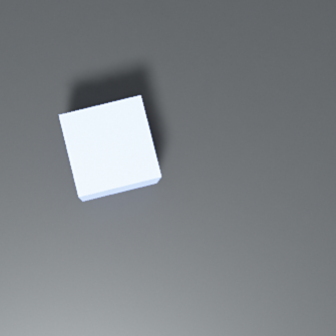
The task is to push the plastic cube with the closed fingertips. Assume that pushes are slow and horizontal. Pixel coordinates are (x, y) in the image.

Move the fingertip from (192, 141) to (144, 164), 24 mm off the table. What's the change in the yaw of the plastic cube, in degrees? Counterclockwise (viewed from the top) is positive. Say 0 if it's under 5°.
-23
